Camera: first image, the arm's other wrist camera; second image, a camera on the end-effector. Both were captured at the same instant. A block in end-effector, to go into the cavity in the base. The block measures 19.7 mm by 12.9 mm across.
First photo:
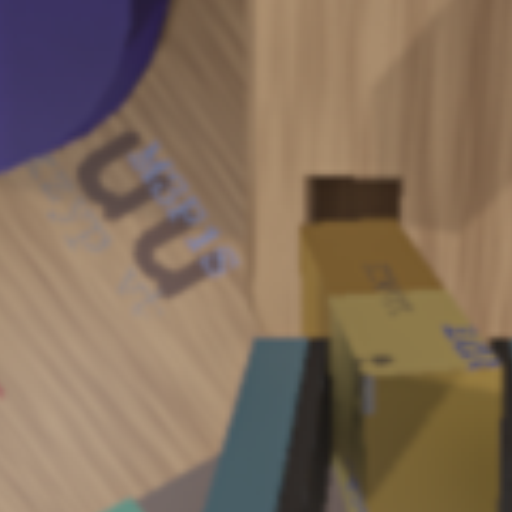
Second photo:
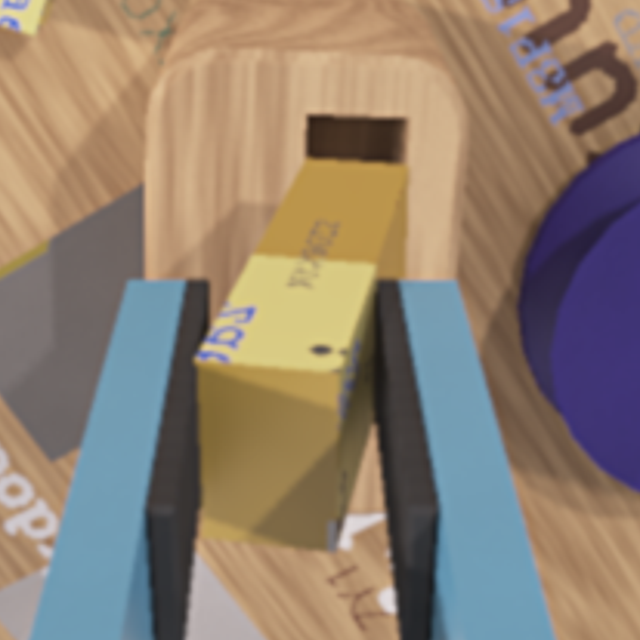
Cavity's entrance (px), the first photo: x=351, y=245
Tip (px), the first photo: x=349, y=293
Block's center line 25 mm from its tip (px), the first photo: x=381, y=361
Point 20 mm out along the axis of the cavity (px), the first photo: x=344, y=294
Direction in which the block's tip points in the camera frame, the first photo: [-0.19, -0.27, 0.94]
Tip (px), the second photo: x=356, y=235
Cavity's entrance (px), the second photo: x=354, y=188
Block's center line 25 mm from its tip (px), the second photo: x=321, y=323
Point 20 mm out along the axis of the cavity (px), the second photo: x=360, y=240
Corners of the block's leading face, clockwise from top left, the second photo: x=305, y=158, x=409, y=165, x=405, y=309, x=305, y=301
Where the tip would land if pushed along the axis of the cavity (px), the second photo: x=350, y=186
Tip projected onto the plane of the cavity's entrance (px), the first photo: x=354, y=247

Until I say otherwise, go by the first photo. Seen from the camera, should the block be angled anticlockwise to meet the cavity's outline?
No

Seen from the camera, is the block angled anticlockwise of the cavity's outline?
Yes

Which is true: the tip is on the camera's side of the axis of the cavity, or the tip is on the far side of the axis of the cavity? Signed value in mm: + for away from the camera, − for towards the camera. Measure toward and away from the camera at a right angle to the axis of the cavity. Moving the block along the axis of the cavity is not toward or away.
0

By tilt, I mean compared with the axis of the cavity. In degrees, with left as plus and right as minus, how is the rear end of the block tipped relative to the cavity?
-11°

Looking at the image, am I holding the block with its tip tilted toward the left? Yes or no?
Yes

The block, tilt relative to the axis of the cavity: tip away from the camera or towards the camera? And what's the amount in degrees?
4° away
